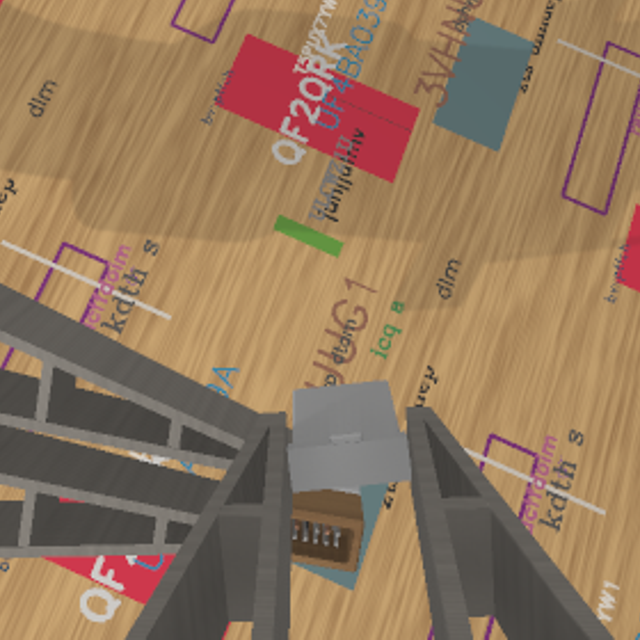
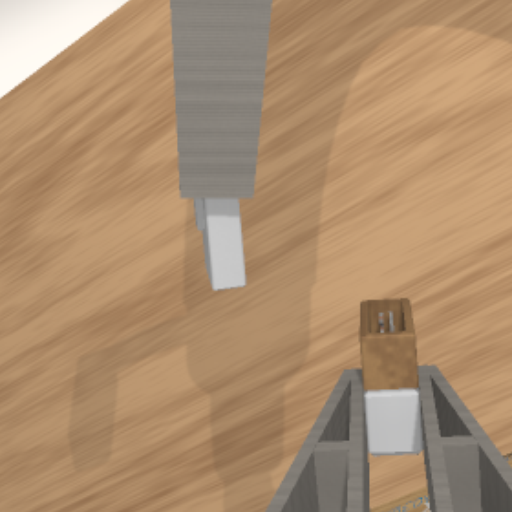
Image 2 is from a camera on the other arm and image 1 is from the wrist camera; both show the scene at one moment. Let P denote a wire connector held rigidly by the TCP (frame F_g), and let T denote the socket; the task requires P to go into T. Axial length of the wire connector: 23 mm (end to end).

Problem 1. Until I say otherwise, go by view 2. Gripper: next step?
Roll the wire connector 16 deg clockwise, as seen from its rear end. Move the wire connector 31.4 mm to the right and 4.6 mm toward the viewer. Then slide it straight in.
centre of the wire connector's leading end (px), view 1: [342, 401]
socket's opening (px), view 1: [306, 538]
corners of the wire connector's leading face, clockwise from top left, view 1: [291, 389], [387, 378], [392, 414], [296, 424]
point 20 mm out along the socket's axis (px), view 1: [307, 603]
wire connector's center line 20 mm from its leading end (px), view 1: [348, 454]
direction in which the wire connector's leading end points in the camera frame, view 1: [0.06, -0.09, 0.99]
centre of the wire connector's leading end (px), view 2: [225, 277]
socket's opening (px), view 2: [386, 315]
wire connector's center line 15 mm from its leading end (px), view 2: [218, 203]
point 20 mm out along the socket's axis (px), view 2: [378, 217]
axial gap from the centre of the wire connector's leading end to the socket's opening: 9.4 mm
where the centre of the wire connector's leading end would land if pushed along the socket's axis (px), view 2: [229, 322]
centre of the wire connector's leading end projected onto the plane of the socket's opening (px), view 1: [339, 380]
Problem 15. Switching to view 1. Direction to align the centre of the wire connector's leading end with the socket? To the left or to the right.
left
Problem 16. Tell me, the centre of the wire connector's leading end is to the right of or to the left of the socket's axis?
right
